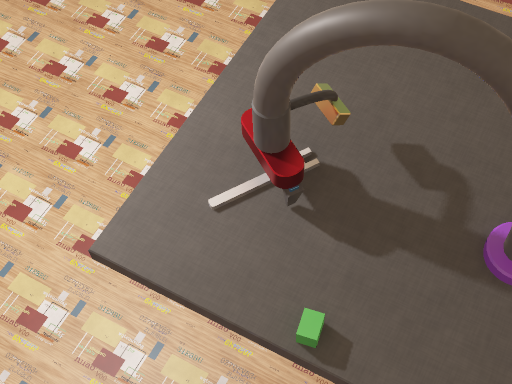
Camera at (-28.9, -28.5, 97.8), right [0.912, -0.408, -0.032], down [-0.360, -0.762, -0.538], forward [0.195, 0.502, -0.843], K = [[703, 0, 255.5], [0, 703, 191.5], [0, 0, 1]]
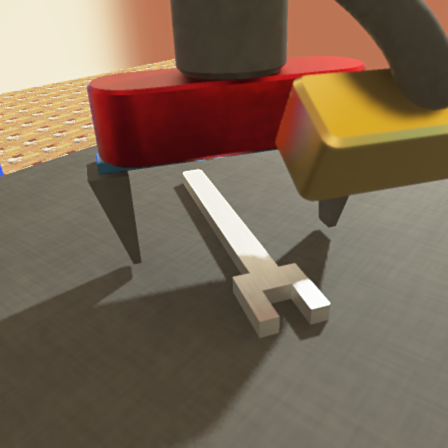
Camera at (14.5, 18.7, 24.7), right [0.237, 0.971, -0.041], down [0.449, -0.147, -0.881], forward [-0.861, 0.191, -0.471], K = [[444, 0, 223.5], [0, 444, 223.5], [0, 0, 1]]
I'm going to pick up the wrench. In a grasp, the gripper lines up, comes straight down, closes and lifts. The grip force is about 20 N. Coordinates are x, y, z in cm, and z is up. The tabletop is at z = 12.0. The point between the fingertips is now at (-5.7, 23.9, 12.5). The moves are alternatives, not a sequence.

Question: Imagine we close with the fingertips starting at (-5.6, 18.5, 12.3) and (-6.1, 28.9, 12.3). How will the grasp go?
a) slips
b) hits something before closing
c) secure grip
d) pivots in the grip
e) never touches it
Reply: c

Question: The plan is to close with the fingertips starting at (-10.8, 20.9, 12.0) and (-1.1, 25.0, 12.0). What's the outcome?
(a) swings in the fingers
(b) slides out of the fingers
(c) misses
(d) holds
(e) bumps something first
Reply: e

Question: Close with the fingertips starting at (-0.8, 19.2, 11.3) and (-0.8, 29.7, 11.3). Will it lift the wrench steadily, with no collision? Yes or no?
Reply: No

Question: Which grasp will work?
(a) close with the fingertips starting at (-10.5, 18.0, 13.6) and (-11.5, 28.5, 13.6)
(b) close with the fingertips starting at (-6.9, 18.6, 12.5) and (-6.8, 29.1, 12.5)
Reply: (b)

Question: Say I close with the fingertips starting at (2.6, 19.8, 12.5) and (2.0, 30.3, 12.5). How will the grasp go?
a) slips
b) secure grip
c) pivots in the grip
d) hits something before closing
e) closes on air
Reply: e
